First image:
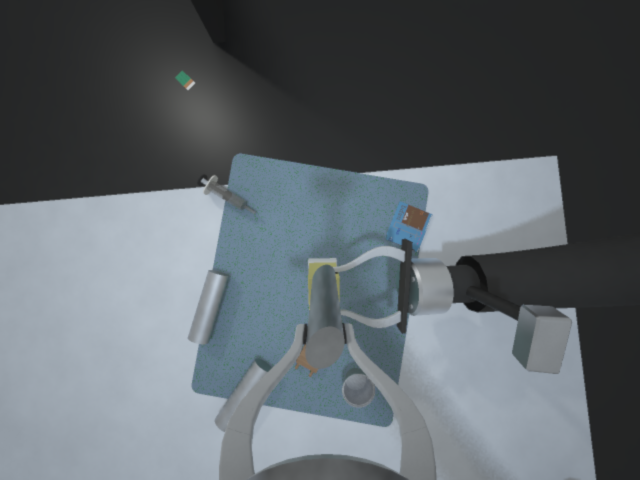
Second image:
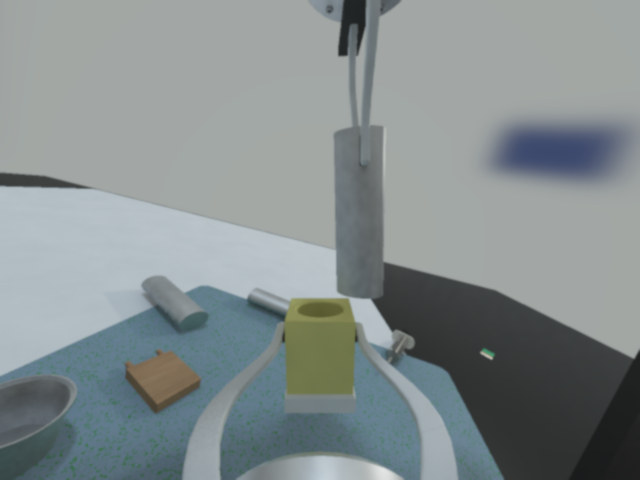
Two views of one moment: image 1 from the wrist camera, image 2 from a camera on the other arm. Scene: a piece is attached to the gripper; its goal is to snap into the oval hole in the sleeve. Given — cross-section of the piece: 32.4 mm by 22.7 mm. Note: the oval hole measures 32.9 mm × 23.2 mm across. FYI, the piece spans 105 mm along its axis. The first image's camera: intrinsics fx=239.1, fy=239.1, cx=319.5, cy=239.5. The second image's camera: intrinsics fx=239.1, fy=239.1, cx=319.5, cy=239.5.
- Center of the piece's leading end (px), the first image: (323,278)
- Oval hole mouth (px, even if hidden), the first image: (324,296)
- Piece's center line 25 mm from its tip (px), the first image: (323,289)
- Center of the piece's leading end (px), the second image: (359,291)
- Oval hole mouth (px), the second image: (320,308)
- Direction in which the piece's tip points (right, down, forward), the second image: [0.03, 0.99, 0.16]
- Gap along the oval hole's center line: 12.0 mm
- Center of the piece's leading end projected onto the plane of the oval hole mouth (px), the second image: (358,308)
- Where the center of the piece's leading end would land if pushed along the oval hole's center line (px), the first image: (323,274)

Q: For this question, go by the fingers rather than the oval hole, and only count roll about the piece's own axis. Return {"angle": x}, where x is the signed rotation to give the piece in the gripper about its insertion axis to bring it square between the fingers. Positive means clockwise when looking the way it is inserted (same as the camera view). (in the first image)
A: {"angle": -24}

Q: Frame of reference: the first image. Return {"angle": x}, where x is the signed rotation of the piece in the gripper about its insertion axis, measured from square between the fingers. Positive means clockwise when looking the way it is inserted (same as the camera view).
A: {"angle": 24}

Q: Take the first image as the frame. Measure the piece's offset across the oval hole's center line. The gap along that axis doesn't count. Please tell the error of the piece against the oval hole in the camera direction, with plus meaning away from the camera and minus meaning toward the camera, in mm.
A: -27.1 mm

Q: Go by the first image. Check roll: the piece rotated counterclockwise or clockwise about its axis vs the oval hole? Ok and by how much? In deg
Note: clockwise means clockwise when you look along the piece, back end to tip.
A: Clockwise, 24 degrees

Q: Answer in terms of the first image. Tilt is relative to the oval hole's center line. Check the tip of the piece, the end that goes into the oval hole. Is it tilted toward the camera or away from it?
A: Toward the camera

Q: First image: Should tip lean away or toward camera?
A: away

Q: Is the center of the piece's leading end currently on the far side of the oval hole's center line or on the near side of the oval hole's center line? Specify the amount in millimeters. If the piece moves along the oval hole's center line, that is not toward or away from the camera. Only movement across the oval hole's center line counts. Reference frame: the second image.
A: Far side, 2.9 mm
